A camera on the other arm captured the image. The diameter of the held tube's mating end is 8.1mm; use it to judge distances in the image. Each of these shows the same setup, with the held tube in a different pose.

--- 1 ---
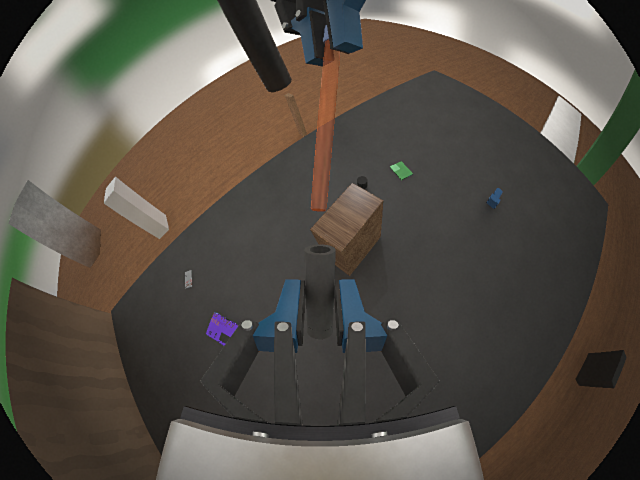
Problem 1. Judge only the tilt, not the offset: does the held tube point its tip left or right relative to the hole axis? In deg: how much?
left, 5°
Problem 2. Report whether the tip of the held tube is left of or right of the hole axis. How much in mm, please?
left, 1 mm
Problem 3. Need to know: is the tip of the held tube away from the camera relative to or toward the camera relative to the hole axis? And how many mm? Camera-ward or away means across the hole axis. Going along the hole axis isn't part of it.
away, 6 mm
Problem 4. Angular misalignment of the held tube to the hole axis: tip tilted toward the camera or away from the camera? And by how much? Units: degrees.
away, 2°
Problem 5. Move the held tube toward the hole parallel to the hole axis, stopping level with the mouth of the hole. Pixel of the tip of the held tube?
[318, 245]

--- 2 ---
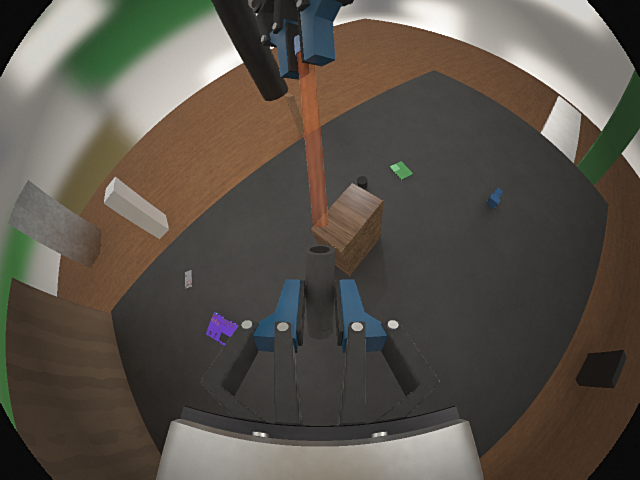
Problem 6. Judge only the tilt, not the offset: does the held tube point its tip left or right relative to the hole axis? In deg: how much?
right, 5°
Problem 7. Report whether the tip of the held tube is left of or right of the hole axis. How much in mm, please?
0 mm
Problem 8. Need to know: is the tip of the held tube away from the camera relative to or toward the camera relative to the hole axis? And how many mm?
away, 7 mm
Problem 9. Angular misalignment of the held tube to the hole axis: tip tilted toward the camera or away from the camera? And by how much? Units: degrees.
away, 3°
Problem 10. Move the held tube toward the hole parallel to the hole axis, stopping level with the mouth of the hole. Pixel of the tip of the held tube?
[320, 245]

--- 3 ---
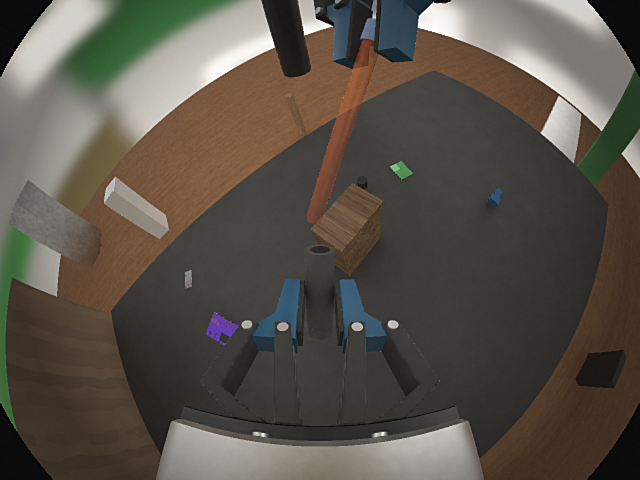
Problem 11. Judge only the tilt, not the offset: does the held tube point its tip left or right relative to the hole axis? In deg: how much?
left, 15°
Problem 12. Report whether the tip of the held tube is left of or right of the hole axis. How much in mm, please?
left, 3 mm
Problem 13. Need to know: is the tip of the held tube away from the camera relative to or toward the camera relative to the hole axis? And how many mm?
away, 9 mm
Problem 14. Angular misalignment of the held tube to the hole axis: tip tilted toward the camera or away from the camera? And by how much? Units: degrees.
away, 20°
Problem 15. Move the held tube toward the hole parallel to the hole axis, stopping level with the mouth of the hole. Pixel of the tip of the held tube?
[313, 243]

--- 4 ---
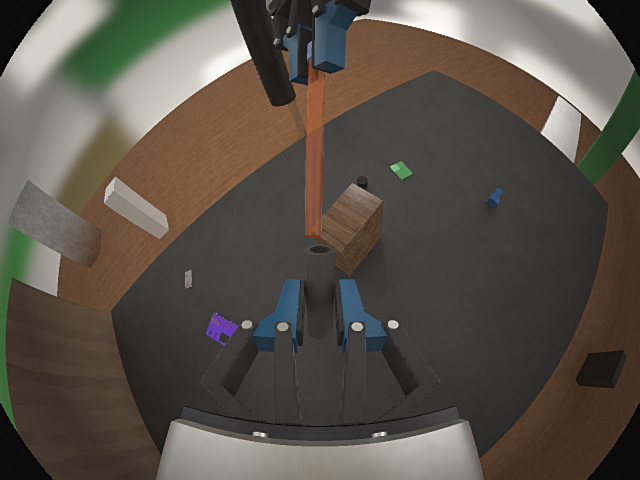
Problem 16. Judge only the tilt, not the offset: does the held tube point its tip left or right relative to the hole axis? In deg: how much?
left, 1°
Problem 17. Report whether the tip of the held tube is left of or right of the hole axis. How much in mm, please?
left, 3 mm
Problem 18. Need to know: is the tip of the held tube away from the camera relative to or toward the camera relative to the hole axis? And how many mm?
toward, 3 mm
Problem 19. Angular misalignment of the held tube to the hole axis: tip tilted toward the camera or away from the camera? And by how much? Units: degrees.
toward, 5°
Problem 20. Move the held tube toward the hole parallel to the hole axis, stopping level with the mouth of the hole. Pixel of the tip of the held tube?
[313, 251]

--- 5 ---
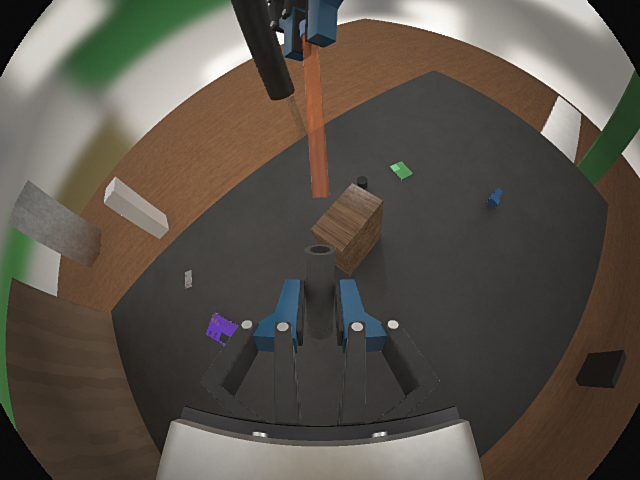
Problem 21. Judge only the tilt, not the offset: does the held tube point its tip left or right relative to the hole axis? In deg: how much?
right, 4°
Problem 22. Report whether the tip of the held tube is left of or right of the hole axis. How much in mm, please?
0 mm
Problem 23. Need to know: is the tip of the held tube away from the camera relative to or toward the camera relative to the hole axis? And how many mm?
0 mm
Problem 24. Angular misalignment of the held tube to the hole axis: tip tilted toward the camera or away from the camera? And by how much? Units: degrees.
toward, 5°
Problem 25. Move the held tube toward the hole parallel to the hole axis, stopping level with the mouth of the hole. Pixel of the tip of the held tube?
[320, 249]

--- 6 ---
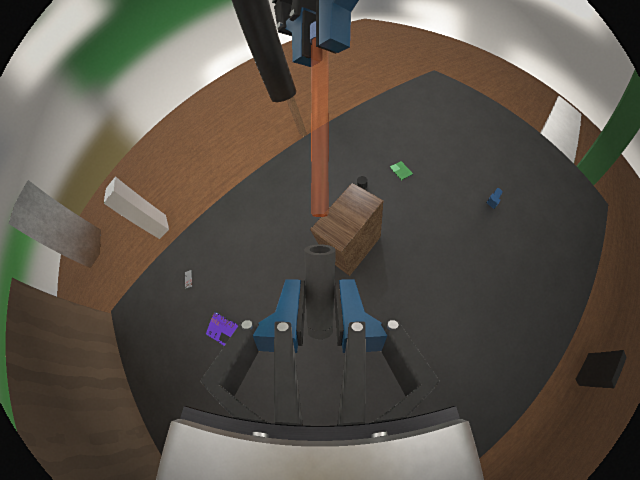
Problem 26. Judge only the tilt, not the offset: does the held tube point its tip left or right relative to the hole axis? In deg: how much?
0°
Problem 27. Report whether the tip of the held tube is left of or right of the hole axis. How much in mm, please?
0 mm
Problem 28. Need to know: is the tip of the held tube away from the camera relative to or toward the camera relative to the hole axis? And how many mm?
0 mm
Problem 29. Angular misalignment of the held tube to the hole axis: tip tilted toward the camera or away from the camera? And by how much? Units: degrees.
0°
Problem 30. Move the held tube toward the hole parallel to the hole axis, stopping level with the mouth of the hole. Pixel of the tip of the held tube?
[320, 249]

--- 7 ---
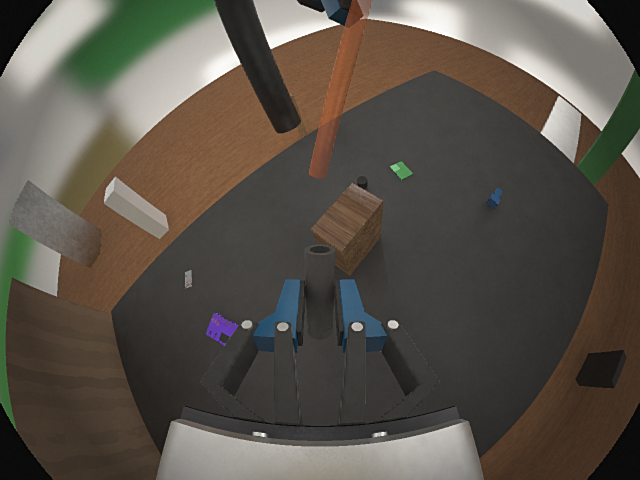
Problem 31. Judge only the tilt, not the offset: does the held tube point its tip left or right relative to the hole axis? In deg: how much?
left, 12°
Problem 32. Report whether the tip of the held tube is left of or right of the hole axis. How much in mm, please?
left, 1 mm
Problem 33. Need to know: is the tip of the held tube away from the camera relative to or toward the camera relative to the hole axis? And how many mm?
0 mm
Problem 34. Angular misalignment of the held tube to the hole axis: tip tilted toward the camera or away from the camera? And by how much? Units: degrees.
away, 18°
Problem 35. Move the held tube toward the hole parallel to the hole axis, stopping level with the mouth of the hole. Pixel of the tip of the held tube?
[317, 249]

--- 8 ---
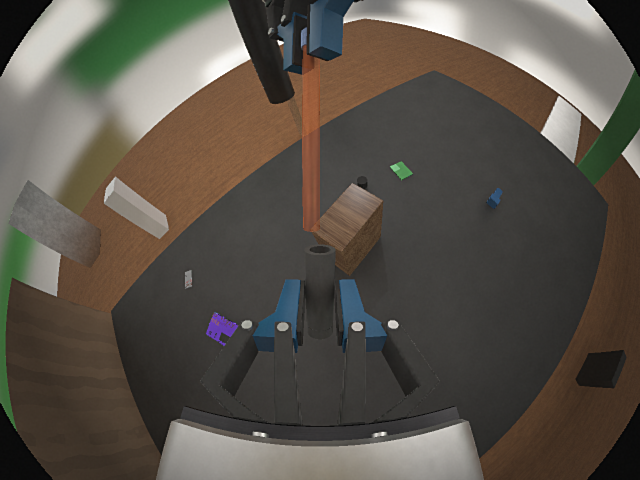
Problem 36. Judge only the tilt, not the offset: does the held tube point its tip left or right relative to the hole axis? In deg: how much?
0°
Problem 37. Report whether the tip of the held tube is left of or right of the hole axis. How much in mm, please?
left, 4 mm
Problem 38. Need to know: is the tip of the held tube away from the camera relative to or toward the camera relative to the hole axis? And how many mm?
toward, 3 mm
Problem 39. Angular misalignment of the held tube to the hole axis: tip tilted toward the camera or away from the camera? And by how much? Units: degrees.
0°
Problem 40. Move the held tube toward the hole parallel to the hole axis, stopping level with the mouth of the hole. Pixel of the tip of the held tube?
[311, 251]
